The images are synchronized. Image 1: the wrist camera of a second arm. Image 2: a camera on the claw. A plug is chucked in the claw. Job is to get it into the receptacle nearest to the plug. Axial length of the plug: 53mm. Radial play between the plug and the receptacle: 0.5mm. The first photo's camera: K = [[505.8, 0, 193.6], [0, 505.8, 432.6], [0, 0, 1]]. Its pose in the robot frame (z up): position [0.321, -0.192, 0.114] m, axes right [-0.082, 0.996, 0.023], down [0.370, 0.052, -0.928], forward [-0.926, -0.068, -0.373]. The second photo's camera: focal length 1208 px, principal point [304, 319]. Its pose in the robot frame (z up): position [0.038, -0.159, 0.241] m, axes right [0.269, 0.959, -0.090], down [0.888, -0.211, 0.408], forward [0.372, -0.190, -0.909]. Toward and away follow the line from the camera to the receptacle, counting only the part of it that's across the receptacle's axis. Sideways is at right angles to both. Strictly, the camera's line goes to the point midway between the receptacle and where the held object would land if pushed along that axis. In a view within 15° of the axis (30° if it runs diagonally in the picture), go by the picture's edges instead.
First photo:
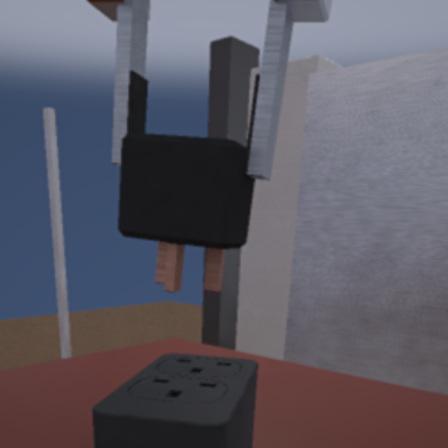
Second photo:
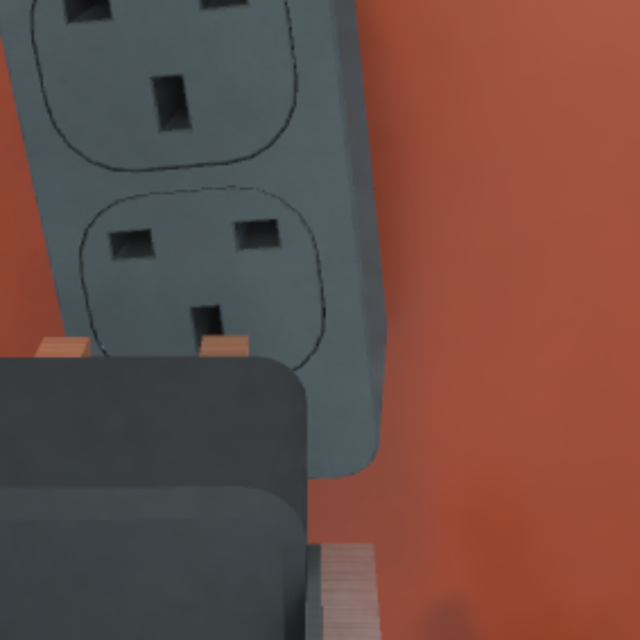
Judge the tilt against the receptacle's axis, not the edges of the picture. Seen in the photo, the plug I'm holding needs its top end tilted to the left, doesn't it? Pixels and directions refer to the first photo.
Yes
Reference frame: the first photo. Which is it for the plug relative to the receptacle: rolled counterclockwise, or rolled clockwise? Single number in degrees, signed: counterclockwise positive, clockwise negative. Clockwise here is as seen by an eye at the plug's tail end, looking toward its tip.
-6
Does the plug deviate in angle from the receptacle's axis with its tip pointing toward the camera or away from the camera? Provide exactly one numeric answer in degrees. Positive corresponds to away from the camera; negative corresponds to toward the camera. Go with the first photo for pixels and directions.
1
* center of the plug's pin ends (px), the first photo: [179, 289]
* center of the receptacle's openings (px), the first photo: [178, 388]
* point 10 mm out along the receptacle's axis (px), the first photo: [178, 366]
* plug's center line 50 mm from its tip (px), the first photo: [191, 151]
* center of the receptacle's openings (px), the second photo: [202, 291]
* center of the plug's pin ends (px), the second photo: [151, 408]
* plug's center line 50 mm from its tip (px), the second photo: [93, 632]
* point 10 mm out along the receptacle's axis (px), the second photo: [192, 314]
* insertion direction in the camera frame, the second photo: [0.09, -0.41, 0.91]
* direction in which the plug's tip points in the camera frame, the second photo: [0.01, -0.40, 0.92]
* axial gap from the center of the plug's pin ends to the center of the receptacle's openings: 42.3 mm
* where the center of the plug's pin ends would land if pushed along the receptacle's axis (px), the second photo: [201, 293]
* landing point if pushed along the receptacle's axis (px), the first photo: [178, 388]
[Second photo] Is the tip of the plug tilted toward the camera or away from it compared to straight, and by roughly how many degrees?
Away from the camera, 2°
